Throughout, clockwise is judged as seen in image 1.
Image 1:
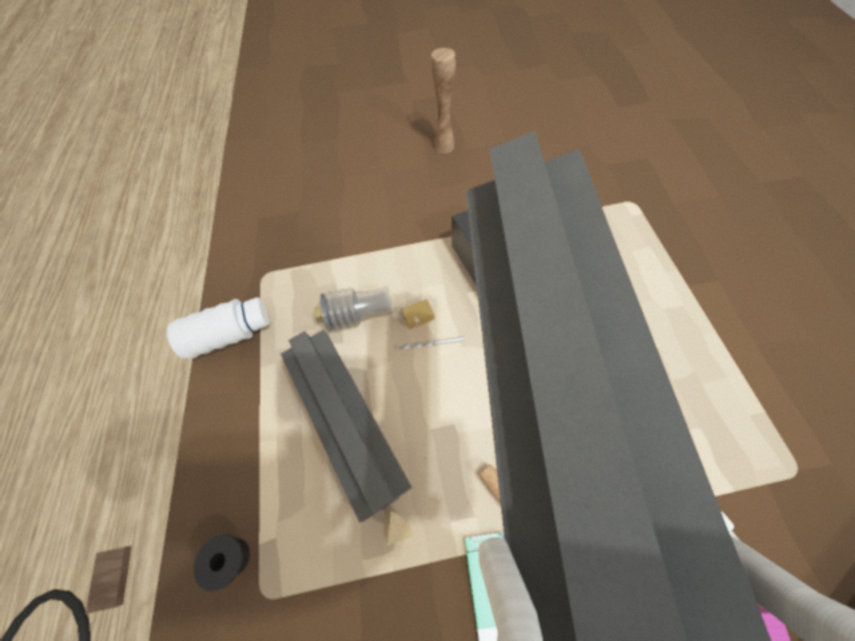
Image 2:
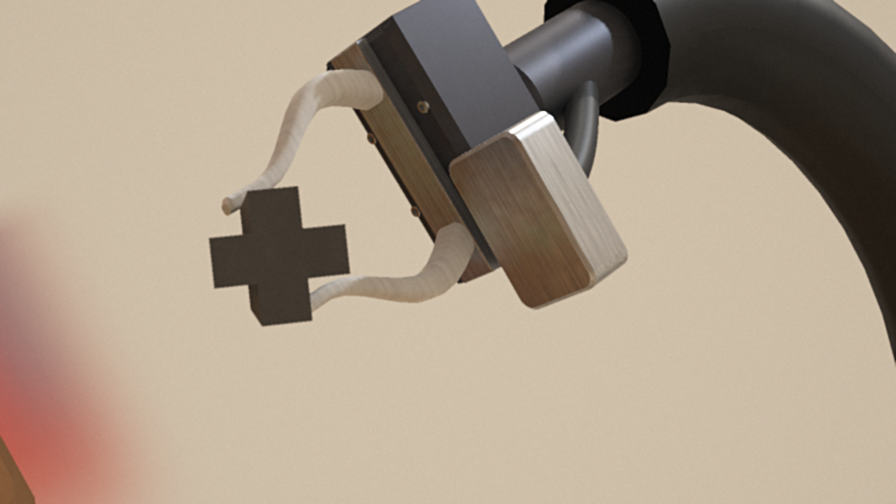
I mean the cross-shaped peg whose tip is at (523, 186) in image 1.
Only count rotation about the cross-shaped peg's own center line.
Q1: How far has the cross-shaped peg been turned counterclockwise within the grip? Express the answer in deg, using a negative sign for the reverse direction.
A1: +25
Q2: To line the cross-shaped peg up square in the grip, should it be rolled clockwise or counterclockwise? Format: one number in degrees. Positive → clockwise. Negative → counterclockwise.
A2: +25
